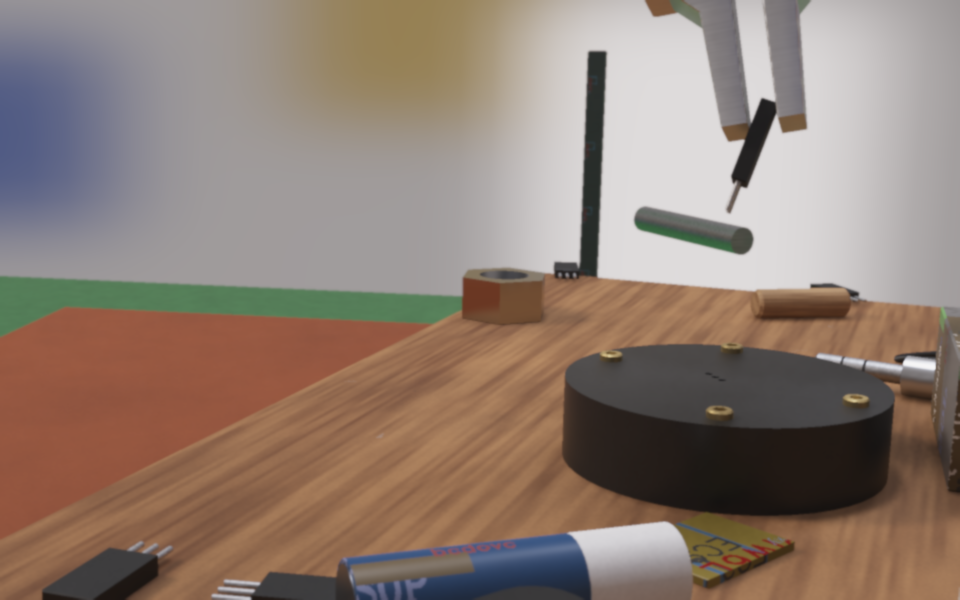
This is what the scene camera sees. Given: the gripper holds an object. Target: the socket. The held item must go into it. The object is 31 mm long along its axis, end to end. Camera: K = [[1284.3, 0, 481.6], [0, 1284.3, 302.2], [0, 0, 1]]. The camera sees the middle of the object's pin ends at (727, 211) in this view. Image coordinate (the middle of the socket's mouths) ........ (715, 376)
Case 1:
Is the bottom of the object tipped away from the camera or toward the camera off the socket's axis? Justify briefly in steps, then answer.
If it were straight, the object would be seen about 83° from end-on
It's seen about 97° from end-on
Its rear end leans 97 - 83 = 14° away from the camera, so its bottom points toward the camera
Answer: Toward
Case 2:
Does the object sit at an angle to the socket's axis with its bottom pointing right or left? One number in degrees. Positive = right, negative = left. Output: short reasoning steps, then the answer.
Bottom at (727, 211)
30 mm back along its center line: (767, 108)
If it were straight, that would be at (734, 100)
The difference has a component of 34.0 px right
At about 3.77 px/mm, that's 34.0 / 3.77 = 9.0 mm
Its rear end leans asin(9.0 / 30) = 17° that way, so its bottom points left
Answer: -17
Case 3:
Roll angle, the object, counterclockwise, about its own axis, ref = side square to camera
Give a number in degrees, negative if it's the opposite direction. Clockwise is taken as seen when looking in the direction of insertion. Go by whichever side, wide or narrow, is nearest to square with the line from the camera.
-5
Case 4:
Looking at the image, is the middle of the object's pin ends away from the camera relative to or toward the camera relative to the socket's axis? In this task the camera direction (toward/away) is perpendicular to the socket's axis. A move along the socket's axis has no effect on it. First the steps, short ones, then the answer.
Bottom at (727, 211), socket at (715, 376)
Gap along the axis ≈ 43.8 mm
Pushed straight in, it lands at (718, 367)
Its miss has a component of 10.0 px away from the camera
Scale that way ≈ 0.87 px/mm
Offset = 10.0 / 0.87 = 11.5 mm
Answer: Away
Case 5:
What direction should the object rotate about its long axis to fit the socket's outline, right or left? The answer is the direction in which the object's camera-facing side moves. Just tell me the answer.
Right
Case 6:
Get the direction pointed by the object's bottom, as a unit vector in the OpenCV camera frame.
[-0.36, 0.93, 0.02]
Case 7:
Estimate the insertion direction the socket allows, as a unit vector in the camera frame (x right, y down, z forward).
[-0.02, 0.98, 0.20]
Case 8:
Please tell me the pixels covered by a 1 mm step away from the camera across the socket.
0.9
